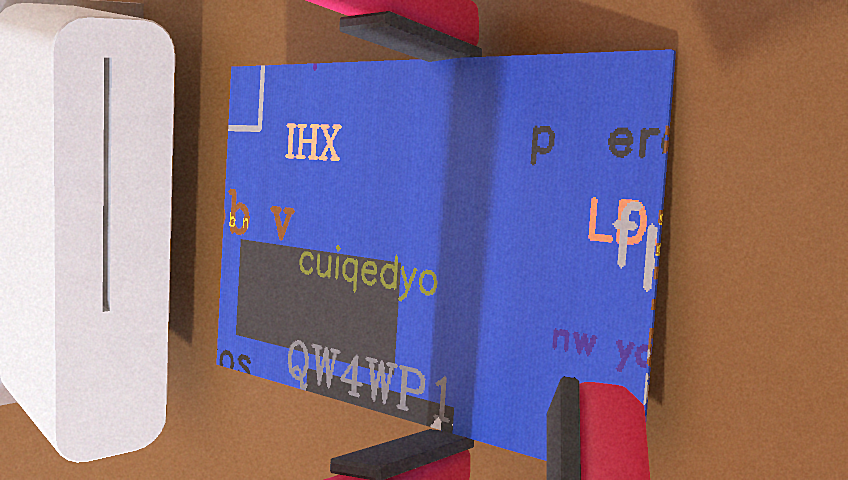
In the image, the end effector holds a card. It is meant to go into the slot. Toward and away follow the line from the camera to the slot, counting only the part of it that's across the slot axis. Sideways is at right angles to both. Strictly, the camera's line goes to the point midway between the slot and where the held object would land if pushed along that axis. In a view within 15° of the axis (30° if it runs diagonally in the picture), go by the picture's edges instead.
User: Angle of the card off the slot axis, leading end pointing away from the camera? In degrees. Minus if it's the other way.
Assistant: -5
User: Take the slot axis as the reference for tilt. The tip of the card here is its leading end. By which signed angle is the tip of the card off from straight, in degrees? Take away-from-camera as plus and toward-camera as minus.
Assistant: -5°
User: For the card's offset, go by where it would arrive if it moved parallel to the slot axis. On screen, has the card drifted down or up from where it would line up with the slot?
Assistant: Up
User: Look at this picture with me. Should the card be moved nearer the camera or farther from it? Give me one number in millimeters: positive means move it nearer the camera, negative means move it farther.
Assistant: +3.6 mm
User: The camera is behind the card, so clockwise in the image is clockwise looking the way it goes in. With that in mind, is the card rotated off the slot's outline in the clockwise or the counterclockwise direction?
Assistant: It's rotated off in the clockwise direction.
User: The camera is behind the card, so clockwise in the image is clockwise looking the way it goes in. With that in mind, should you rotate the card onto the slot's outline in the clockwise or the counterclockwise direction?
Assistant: Rotate it in the counterclockwise direction.
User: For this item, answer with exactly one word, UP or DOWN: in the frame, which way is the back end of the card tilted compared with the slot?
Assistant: UP
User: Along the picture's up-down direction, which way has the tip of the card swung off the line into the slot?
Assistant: Downward
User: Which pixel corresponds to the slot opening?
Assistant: [107, 188]
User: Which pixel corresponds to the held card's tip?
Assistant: [225, 217]
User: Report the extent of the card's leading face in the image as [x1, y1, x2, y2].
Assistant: [216, 74, 234, 356]
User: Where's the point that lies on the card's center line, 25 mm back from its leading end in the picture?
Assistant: [319, 228]
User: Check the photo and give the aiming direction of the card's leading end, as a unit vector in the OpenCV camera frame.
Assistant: [-0.75, -0.09, 0.66]
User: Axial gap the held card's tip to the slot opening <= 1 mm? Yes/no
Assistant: No
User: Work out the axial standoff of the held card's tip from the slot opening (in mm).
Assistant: 41.7
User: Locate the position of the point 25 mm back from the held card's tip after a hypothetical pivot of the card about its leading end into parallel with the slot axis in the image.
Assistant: [296, 252]
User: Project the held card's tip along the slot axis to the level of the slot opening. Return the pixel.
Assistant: [134, 172]
